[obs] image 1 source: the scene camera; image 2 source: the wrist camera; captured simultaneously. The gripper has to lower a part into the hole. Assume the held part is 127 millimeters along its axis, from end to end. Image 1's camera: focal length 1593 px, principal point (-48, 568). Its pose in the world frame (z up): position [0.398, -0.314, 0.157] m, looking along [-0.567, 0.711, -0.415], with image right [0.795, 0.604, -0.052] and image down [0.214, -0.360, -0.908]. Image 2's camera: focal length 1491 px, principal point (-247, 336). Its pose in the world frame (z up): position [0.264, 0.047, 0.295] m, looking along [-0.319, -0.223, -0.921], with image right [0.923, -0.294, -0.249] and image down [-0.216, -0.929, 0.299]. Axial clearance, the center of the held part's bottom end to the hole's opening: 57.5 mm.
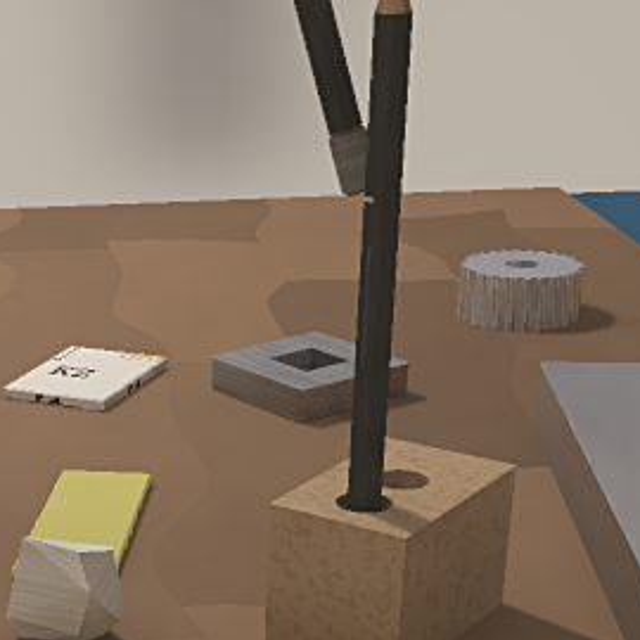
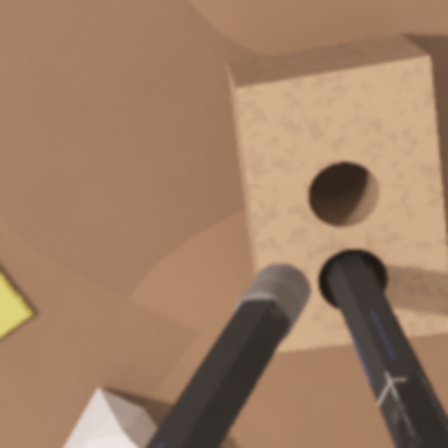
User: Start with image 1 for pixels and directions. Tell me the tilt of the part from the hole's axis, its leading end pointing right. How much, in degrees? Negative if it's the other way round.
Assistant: 17.4

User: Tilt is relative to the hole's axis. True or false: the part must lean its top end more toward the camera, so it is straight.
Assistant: True

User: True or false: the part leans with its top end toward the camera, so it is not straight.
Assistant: False

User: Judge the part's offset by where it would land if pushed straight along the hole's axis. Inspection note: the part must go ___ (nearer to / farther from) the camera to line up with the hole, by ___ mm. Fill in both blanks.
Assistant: Nearer to, 8.2 mm

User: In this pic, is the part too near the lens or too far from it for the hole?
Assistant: Too far
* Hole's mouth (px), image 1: (401, 479)
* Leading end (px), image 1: (362, 191)
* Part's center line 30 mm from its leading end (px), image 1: (322, 40)
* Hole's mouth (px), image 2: (343, 194)
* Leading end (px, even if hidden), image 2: (283, 286)
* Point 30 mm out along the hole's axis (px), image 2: (366, 237)
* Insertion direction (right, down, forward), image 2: [0.25, -0.30, 0.92]
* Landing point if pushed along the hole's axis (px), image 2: (256, 195)
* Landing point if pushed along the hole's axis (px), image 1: (347, 463)
